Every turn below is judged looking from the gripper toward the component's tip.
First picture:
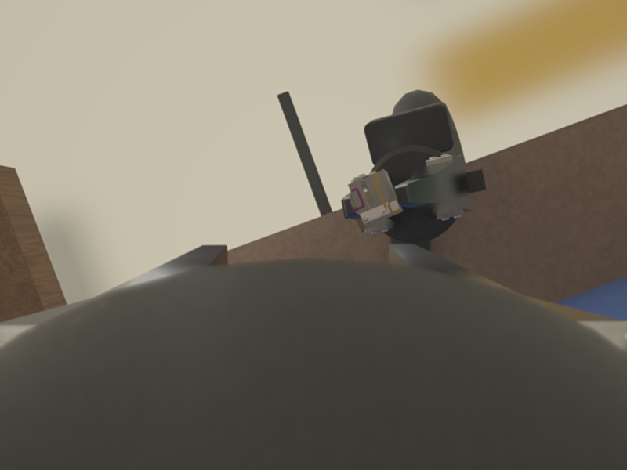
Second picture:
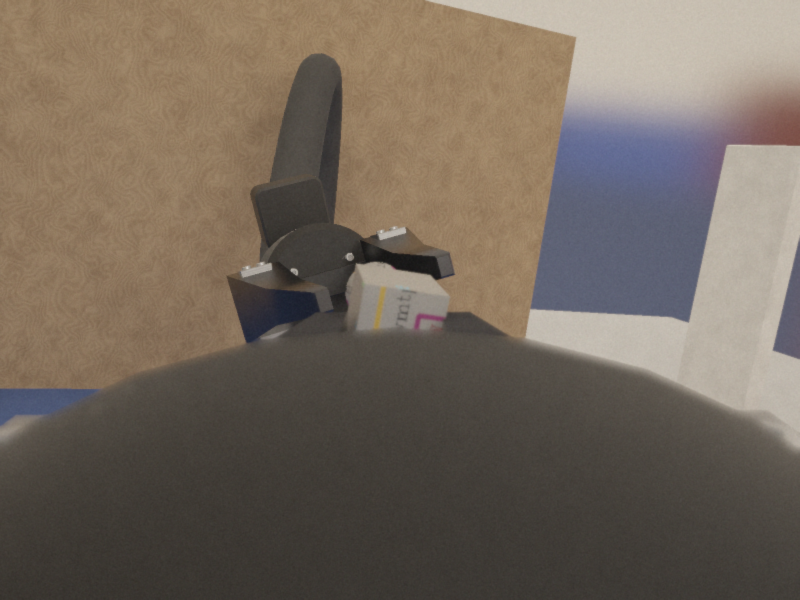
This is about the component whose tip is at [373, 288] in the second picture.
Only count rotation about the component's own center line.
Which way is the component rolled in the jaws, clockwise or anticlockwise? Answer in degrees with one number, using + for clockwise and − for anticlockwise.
10.7

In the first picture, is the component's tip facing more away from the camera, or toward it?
toward
